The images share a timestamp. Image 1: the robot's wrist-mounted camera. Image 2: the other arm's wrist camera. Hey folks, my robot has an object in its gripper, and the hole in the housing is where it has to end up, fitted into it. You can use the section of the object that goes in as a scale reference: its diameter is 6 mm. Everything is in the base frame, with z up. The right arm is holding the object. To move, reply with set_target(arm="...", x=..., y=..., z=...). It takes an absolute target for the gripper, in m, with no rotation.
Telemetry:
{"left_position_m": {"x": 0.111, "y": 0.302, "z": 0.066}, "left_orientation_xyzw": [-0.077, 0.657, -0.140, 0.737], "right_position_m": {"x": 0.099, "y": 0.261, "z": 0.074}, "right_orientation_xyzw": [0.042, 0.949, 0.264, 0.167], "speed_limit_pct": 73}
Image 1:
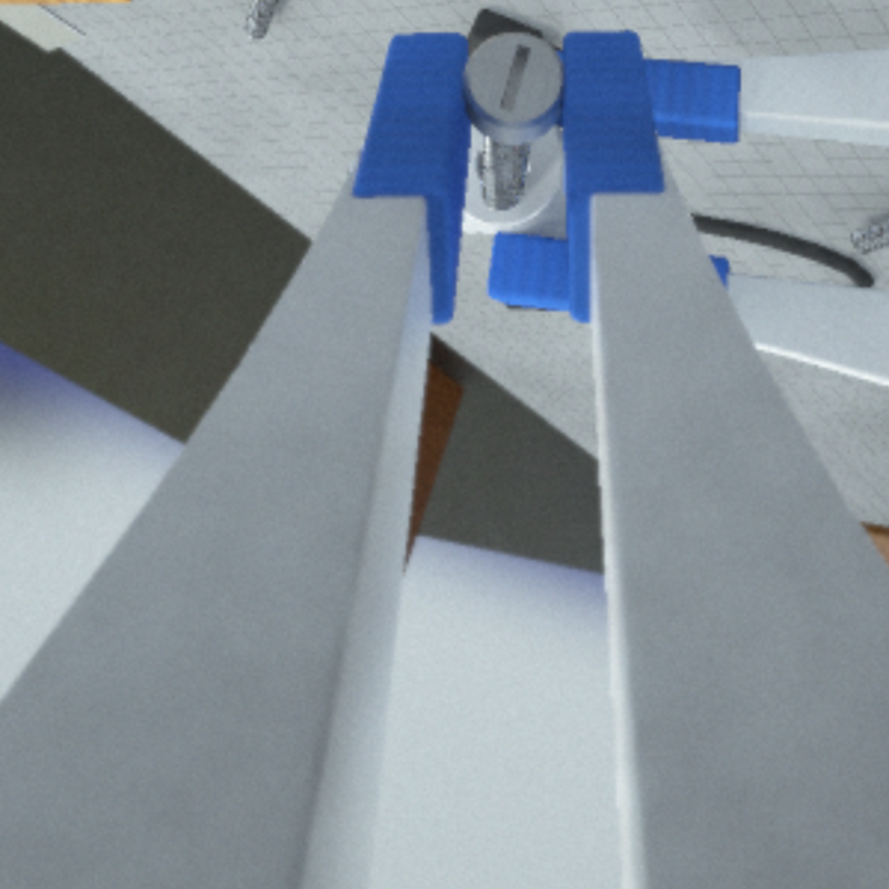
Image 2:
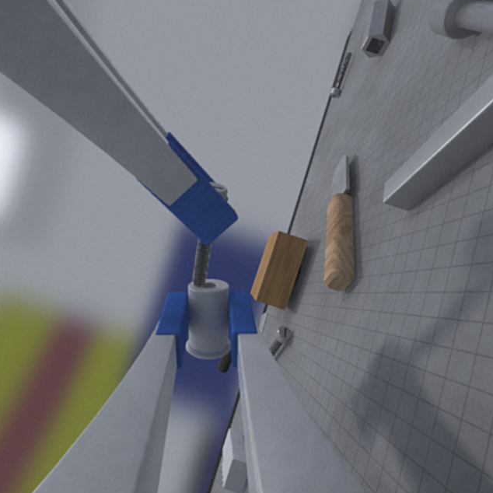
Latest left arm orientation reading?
[-0.077, 0.657, -0.140, 0.737]
